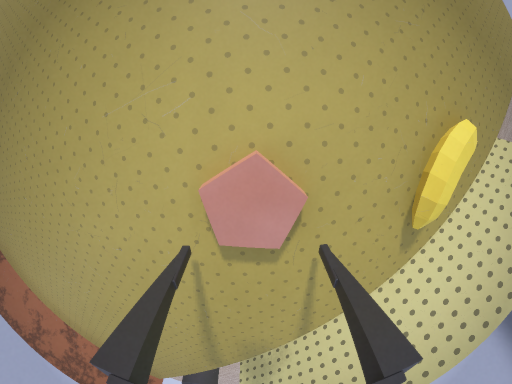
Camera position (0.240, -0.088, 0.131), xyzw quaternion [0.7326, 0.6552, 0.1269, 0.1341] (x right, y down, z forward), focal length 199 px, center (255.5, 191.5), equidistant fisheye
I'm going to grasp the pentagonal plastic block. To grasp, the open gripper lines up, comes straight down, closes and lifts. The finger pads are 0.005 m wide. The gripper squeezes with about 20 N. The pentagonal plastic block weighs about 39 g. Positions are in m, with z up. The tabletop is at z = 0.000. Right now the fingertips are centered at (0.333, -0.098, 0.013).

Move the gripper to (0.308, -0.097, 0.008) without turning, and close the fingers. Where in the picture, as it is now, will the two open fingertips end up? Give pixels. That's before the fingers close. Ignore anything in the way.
(186, 218) and (320, 217)

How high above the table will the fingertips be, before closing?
0.008 m

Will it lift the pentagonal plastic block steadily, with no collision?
Yes

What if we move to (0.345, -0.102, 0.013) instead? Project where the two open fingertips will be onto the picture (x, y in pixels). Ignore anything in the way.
(190, 262) and (313, 261)
